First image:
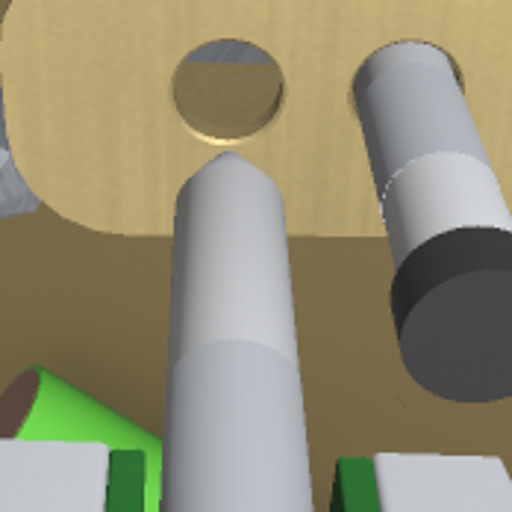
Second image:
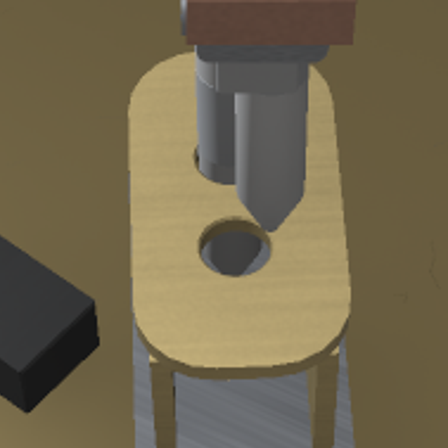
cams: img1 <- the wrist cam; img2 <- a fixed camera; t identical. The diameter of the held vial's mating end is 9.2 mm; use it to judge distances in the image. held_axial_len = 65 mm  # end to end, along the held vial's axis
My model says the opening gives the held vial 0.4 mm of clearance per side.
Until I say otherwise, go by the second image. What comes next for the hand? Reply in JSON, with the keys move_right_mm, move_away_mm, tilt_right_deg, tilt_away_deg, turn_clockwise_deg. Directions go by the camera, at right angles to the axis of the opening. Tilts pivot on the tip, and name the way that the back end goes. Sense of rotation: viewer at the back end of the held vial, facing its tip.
{"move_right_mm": -4.7, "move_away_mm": -0.3, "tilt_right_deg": 0, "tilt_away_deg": 0, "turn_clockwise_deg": 0}
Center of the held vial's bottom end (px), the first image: (228, 161)
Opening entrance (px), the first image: (227, 93)
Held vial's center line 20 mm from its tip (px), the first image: (231, 291)
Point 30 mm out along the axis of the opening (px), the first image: (235, 284)
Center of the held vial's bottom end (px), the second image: (269, 225)
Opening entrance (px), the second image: (235, 246)
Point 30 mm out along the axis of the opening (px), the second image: (234, 101)
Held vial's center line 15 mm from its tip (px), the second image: (270, 155)
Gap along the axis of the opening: 4.2 mm
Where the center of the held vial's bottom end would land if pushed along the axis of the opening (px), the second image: (269, 244)
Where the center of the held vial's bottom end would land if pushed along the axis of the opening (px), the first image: (227, 139)
